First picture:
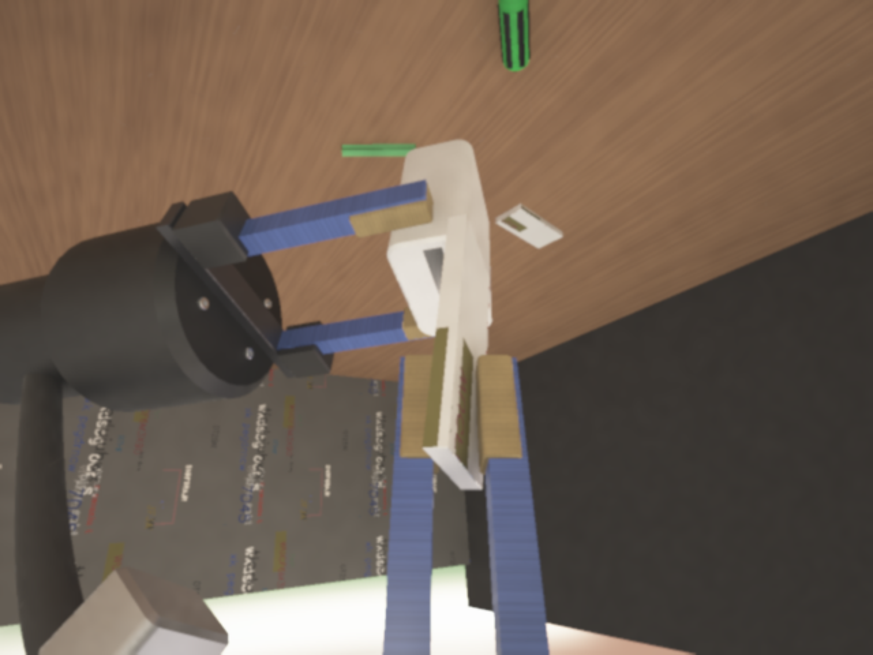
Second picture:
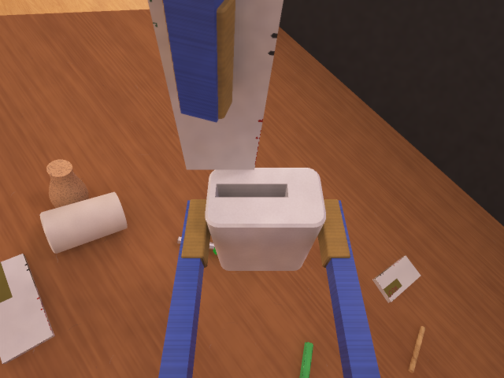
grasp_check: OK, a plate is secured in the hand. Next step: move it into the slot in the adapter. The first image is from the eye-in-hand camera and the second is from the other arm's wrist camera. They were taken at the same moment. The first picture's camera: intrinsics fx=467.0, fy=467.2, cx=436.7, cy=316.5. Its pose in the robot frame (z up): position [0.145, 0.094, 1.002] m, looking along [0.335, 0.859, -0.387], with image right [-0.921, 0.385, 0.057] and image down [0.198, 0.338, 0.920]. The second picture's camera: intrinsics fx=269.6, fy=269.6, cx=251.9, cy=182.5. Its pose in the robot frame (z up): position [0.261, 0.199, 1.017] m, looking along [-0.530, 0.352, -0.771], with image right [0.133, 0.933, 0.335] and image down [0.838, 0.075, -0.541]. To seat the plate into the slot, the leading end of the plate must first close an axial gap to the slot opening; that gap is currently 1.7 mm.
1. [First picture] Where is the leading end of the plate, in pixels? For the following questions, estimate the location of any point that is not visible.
(470, 249)
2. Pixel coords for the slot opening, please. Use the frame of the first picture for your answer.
(443, 281)
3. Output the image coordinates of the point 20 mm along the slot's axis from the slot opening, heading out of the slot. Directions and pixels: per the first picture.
(440, 321)
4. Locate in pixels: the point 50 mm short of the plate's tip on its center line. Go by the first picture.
(461, 376)
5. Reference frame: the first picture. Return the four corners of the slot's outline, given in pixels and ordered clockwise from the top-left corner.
(422, 250), (441, 246), (462, 308), (444, 310)
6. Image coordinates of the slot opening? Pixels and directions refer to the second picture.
(251, 190)
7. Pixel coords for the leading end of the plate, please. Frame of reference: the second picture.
(220, 164)
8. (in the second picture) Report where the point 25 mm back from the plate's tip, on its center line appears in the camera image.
(220, 128)
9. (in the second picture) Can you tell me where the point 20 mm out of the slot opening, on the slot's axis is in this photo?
(251, 163)
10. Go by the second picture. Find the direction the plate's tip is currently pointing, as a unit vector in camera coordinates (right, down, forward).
[-0.09, 0.50, 0.86]
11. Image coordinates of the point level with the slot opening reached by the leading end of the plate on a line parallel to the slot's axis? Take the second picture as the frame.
(221, 166)
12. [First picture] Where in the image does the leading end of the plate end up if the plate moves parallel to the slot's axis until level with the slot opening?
(470, 245)
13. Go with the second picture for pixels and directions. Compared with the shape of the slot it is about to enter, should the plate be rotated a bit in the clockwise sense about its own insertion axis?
Yes
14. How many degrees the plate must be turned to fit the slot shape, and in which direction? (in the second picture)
3° clockwise
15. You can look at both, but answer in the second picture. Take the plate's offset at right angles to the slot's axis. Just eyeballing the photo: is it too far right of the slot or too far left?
It's too far left.
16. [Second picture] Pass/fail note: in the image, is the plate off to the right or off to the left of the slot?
Off to the left
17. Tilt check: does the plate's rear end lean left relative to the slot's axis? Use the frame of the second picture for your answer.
No
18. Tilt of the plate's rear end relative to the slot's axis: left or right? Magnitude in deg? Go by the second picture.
Right, 5°
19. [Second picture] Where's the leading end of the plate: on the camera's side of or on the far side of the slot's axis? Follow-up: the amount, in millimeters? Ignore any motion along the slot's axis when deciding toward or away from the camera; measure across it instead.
Far side, 15.0 mm
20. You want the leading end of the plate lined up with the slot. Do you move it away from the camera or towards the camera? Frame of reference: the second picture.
Towards
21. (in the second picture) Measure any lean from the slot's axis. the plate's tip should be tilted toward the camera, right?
yes
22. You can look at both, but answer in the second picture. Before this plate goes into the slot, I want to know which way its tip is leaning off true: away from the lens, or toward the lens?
Away from the lens
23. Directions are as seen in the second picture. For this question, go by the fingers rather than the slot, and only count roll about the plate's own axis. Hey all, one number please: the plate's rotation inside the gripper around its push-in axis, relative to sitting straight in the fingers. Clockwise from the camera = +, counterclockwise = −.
-19°
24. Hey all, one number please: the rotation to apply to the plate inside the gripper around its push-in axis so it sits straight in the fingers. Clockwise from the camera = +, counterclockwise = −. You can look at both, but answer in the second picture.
19°
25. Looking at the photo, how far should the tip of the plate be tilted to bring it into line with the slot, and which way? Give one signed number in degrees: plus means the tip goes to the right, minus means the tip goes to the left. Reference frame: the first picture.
-2°
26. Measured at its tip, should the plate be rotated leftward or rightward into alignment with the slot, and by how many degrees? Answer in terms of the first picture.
Leftward, 2°
